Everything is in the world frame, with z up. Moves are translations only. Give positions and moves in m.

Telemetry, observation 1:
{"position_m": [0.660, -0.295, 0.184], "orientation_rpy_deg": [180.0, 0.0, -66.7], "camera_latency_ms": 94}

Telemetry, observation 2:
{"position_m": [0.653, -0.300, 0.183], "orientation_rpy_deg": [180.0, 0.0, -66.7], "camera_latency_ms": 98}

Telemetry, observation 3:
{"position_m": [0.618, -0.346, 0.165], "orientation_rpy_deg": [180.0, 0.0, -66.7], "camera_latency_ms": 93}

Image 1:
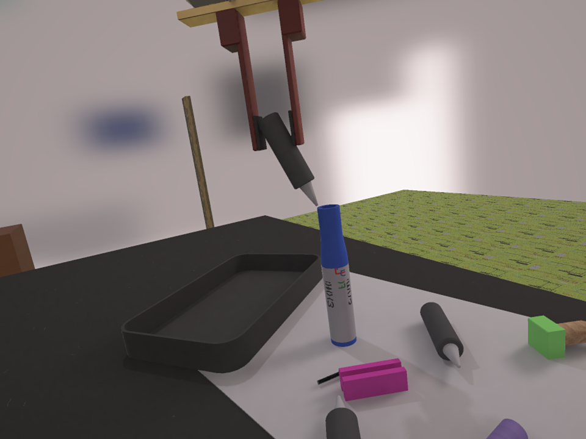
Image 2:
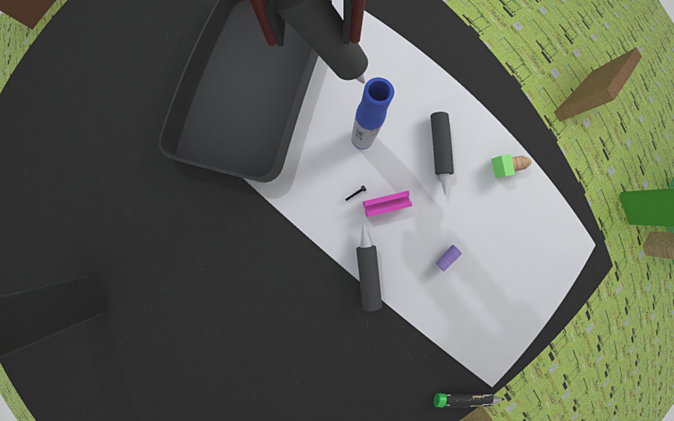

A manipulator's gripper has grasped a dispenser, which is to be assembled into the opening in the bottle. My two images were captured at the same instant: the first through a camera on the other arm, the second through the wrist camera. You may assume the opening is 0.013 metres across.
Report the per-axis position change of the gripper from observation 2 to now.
[-0.035, -0.046, -0.018]

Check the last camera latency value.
93 ms

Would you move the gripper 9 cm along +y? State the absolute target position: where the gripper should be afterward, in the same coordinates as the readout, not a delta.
[0.618, -0.256, 0.165]
